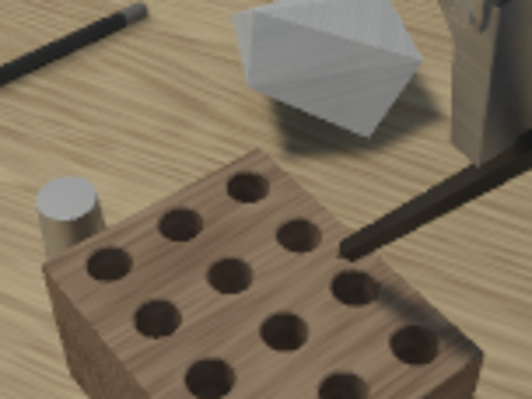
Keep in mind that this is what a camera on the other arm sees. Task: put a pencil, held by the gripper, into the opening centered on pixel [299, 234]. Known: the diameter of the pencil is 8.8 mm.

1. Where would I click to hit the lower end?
(336, 256)

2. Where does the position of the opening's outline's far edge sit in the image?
(300, 217)

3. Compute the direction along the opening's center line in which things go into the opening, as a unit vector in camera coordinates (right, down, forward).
[0.01, 0.64, 0.77]

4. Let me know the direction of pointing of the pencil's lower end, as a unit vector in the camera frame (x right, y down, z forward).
[-0.30, 0.19, 0.93]

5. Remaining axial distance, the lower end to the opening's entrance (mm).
5.5 mm

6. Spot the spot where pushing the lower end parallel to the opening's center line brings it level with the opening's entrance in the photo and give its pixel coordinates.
(336, 268)

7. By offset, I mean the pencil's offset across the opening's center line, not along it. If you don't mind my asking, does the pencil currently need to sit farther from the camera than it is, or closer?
farther

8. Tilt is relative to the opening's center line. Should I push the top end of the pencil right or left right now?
Left

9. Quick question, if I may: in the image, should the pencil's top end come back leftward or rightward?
It should come back 20° leftward.

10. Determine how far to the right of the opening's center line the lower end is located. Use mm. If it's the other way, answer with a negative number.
12.2

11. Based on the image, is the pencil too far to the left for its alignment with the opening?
No

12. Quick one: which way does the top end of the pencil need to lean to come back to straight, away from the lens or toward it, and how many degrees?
Away from the lens, 27°

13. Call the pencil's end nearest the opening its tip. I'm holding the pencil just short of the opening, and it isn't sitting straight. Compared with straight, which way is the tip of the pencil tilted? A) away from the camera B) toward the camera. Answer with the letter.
A
